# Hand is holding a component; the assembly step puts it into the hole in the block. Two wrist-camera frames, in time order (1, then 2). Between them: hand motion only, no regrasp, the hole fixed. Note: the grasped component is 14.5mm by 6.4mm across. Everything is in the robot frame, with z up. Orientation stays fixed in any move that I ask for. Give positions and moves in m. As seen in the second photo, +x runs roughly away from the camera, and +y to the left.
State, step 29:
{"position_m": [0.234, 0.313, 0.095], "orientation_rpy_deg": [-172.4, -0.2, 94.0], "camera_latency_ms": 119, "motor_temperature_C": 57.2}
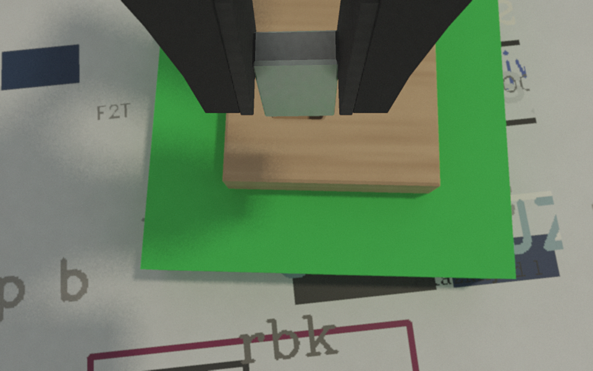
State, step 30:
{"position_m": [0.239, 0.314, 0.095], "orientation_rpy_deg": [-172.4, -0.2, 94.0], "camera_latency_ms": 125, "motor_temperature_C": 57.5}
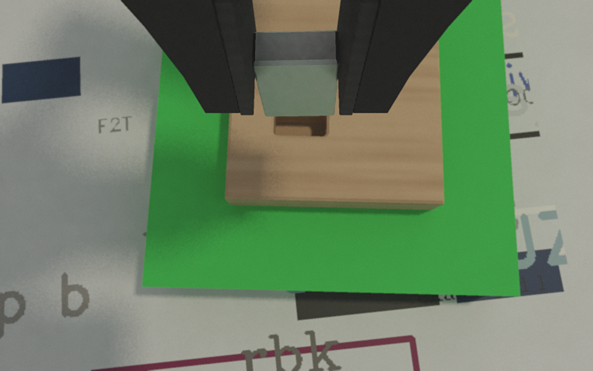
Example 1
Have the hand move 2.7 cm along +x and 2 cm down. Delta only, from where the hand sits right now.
[0.027, 0.000, -0.020]
